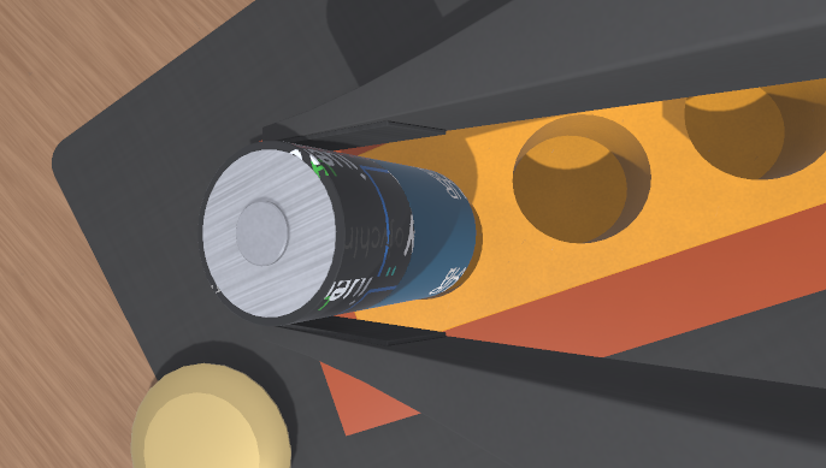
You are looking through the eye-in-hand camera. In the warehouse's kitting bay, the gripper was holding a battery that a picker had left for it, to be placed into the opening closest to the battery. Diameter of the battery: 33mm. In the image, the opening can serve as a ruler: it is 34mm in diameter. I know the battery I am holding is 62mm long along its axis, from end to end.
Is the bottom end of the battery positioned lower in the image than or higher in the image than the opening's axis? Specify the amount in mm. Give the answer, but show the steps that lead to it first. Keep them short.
Tip at [413, 233], opening at [420, 238]
Gap along the axis ≈ 16.8 mm
Pushed straight in, it lands at [421, 234]
Its miss has a component of 3.7 px toward the top of the picture
Scale that way ≈ 3.59 px/mm
Offset = 3.7 / 3.59 = 1.0 mm
Final answer: Higher, 1.0 mm
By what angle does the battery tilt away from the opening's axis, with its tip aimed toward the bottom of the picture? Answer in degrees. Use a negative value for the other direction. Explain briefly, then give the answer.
Tip at [413, 233]
50 mm back along its center line: [300, 233]
If it were straight, that would be at [379, 226]
The difference has a component of 5.8 px toward the bottom of the picture
At about 5.38 px/mm, that's 5.8 / 5.38 = 1.1 mm
Its back end leans asin(1.1 / 50) = 1° that way, so its tip points toward the top of the picture
Final answer: -1
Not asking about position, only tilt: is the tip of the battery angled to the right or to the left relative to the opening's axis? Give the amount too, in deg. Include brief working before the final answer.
Tip at [413, 233]
50 mm back along its center line: [300, 233]
If it were straight, that would be at [379, 226]
The difference has a component of 82.3 px to the left
At about 5.24 px/mm, that's 82.3 / 5.24 = 15.7 mm
Its back end leans asin(15.7 / 50) = 18° that way, so its tip points to the right
Final answer: Right, 18 deg
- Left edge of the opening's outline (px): [360, 238]
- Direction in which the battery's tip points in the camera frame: [0.56, 0.00, 0.83]
